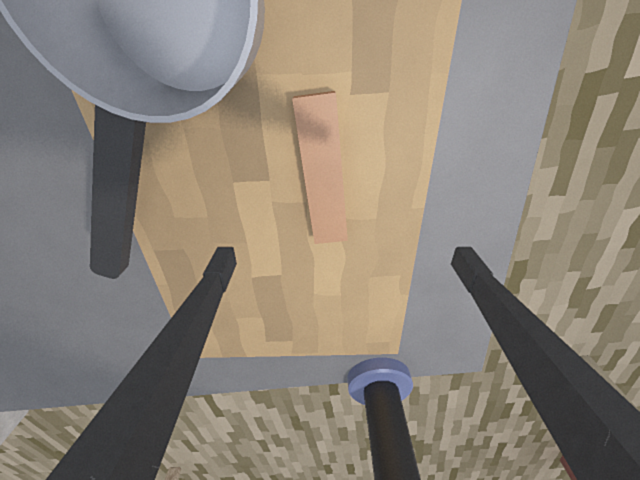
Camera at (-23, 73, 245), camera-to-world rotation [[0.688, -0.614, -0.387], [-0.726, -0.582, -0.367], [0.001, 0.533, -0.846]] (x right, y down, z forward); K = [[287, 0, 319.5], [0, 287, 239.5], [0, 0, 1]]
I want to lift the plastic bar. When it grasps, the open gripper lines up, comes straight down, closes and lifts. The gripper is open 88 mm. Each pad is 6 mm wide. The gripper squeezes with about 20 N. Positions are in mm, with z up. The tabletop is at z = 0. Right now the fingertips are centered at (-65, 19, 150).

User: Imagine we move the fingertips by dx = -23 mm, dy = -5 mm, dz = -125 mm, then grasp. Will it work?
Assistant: No.
